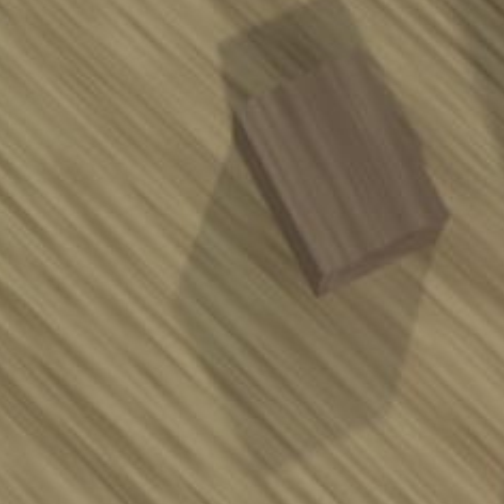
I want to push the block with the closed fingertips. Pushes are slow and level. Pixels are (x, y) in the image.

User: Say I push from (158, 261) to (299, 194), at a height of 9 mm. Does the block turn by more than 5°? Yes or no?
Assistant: No
